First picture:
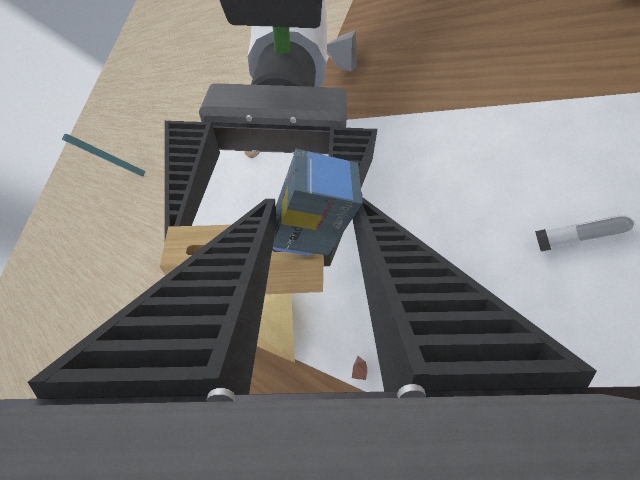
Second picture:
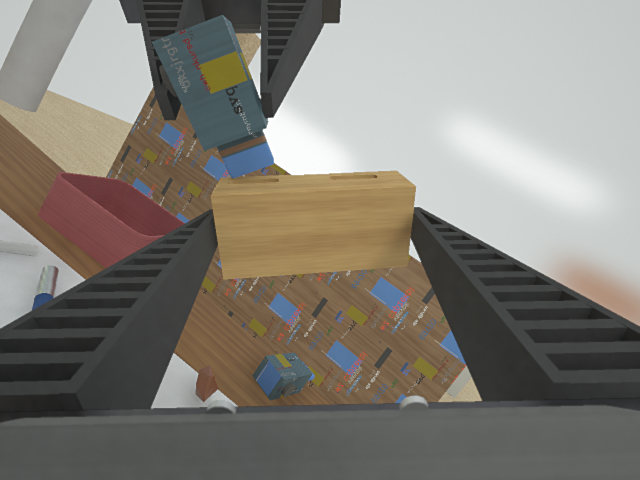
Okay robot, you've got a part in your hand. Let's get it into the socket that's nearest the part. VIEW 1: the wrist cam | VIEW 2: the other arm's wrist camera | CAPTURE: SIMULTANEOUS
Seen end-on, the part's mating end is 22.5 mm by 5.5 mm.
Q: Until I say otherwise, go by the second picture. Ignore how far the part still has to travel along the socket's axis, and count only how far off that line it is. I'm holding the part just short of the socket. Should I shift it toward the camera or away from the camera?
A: I should shift it toward the camera.

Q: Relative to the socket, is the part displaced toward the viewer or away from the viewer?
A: Away from the viewer

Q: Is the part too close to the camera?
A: No.

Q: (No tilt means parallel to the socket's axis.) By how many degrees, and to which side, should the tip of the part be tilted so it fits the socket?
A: 18° to the left
